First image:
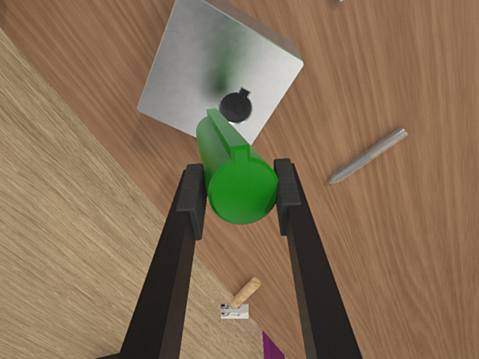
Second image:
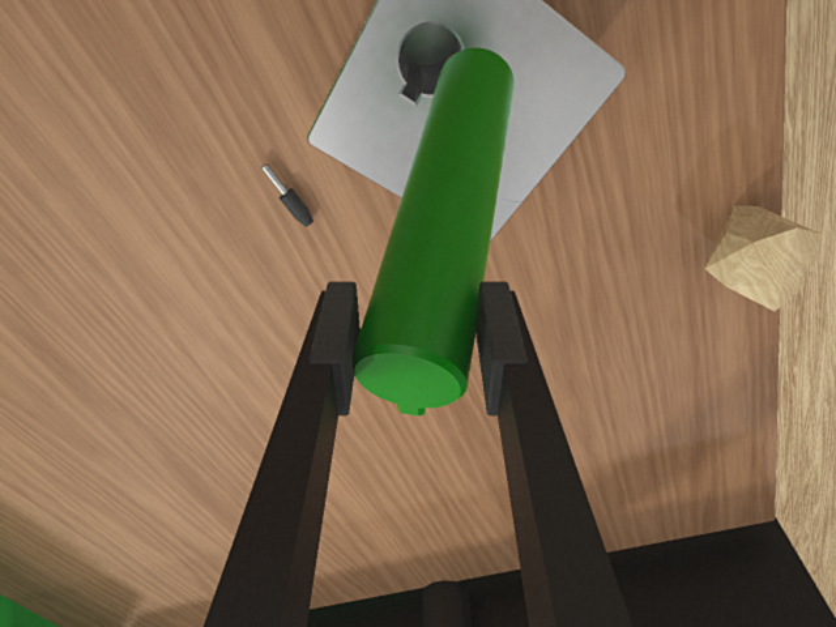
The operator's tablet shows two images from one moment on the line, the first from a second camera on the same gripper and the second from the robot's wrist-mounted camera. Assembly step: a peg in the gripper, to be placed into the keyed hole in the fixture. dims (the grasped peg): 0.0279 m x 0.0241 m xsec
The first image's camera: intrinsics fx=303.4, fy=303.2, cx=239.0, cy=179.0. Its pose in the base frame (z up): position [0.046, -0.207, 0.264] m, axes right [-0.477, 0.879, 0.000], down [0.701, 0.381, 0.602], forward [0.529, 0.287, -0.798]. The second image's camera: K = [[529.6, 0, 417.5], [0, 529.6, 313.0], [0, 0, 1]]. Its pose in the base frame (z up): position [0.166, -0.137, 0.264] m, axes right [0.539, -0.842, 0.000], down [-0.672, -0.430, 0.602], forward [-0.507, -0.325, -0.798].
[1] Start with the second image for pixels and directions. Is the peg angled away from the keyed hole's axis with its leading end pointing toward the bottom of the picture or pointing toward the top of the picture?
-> up
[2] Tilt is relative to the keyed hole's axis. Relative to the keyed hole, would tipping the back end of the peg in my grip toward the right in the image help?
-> Yes
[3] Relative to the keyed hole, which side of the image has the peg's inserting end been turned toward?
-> Right
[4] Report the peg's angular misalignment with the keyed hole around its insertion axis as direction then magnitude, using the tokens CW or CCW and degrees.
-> CCW 33
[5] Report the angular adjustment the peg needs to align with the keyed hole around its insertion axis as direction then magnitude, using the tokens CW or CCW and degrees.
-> CW 33
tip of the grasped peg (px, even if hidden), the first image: (214, 132)
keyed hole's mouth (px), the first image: (235, 108)
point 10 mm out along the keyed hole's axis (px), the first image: (235, 114)
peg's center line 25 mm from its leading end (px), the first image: (217, 140)
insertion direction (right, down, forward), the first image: [0.00, -0.60, 0.80]
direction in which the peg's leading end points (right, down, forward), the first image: [-0.17, -0.32, 0.93]
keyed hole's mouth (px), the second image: (431, 61)
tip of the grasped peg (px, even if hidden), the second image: (476, 83)
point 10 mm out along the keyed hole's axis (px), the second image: (431, 67)
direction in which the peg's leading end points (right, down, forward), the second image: [0.19, -0.80, 0.57]
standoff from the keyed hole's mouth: 34.4 mm
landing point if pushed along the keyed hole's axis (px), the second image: (468, 59)
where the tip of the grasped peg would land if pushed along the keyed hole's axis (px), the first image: (217, 110)
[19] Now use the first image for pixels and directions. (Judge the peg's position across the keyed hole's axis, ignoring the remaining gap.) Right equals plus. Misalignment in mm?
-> -13.6 mm
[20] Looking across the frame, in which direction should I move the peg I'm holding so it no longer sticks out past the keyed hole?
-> To the right.
